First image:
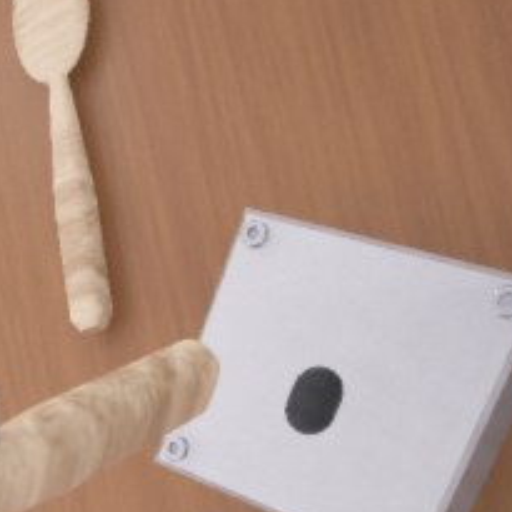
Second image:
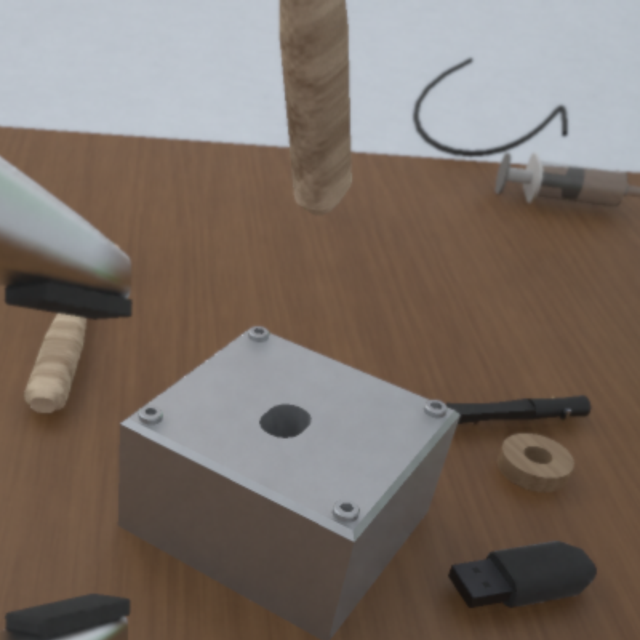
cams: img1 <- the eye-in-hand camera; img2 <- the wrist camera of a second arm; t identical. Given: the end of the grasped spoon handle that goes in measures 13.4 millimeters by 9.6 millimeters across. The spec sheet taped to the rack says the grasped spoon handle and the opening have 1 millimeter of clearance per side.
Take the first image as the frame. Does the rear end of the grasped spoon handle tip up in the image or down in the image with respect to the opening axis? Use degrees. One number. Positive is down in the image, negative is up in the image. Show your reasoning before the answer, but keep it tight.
Leading end at (202, 372)
30 mm back along its center line: (88, 430)
If it were straight, that would be at (108, 349)
The difference has a component of 85.4 px down in the image
At about 7.36 px/mm, that's 85.4 / 7.36 = 11.6 mm
Its rear end leans asin(11.6 / 30) = 23° that way, so its leading end points up in the image
=> 23

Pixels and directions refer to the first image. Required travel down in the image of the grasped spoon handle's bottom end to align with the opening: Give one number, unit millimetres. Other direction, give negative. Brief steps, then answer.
Leading end at (202, 372), opening at (313, 400)
Gap along the axis ≈ 58.7 mm
Pushed straight in, it lands at (314, 400)
Its miss has a component of 0.2 px down in the image
Scale that way ≈ 4.62 px/mm
Offset = 0.2 / 4.62 = 0.0 mm
=> 0.0

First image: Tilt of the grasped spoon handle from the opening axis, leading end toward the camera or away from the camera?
Toward

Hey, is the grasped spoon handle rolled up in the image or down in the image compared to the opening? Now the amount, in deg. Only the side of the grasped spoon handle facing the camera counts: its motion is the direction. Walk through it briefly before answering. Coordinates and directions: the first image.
Across its leading end, its midline runs from (188, 364) to (216, 381)
Matched to the opening, that would run from (187, 367) to (217, 378)
So it's rolled about 10° down in the image
=> Down, 10 degrees

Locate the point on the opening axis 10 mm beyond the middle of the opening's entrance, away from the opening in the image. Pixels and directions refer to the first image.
(299, 397)

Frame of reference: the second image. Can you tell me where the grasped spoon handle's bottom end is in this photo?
(323, 202)

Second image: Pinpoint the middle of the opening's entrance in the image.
(285, 420)

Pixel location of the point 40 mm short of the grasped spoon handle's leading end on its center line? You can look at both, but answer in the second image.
(313, 27)

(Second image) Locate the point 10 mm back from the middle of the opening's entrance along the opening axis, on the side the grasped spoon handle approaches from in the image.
(291, 388)

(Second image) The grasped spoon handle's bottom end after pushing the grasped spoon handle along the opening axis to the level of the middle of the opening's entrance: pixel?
(285, 420)

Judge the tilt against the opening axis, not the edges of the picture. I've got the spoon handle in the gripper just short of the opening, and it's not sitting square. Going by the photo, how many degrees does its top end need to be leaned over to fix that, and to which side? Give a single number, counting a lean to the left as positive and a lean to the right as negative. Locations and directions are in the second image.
-10°

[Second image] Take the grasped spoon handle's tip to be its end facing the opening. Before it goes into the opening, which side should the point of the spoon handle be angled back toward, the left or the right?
It should be angled back toward the left.
